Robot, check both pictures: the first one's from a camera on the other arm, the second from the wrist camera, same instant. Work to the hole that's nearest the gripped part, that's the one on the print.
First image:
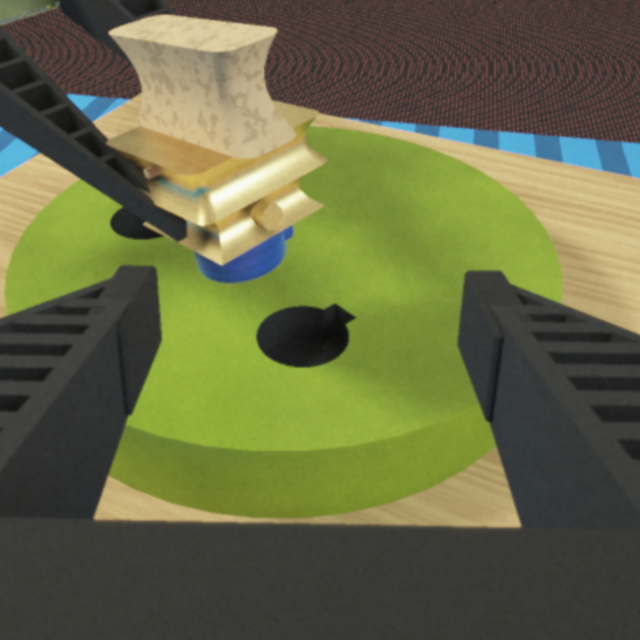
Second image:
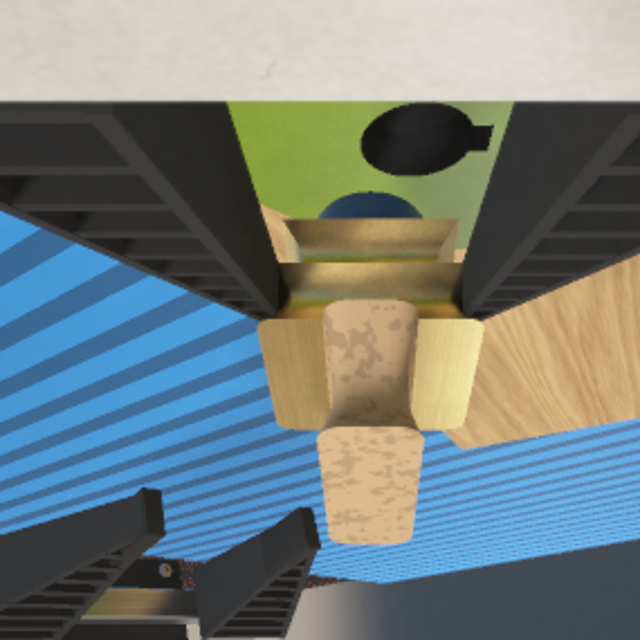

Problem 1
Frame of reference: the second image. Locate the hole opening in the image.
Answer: [417, 141]
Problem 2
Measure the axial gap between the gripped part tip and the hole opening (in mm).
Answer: 31.4 mm
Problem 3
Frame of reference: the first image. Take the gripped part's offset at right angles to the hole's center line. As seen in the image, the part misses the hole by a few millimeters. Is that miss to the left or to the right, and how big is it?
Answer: To the left, 17.3 mm
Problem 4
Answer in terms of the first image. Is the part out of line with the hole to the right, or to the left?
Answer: left
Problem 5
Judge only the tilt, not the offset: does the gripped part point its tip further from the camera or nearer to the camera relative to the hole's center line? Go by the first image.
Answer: Nearer
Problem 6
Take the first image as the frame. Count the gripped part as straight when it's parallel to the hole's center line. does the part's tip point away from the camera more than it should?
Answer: no
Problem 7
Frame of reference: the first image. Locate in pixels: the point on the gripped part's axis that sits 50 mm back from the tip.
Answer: [201, 90]
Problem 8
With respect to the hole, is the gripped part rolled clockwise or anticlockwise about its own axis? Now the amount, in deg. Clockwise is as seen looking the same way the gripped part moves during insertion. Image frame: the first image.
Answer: Anticlockwise, 1 deg
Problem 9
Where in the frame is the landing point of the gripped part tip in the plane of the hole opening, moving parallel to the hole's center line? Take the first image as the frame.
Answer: [247, 340]
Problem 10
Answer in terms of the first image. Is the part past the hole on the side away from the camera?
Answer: No
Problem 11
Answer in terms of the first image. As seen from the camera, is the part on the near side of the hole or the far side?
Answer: near
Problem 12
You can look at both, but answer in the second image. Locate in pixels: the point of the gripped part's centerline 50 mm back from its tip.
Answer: [370, 424]
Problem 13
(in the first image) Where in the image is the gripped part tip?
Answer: [242, 258]
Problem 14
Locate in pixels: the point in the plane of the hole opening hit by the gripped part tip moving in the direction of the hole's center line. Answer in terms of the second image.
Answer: [360, 119]
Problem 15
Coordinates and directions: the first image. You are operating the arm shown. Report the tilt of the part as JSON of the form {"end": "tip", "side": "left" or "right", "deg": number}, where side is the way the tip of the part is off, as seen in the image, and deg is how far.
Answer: {"end": "tip", "side": "right", "deg": 9}
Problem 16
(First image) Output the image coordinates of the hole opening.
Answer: [302, 335]
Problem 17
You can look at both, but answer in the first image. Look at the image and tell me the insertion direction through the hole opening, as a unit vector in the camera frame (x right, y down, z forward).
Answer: [0.00, 0.80, 0.60]
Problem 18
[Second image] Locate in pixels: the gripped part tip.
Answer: [370, 229]
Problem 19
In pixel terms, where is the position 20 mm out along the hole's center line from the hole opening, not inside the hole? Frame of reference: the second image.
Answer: [425, 207]
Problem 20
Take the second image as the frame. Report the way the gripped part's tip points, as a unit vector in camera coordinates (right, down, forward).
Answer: [0.00, -0.84, 0.54]
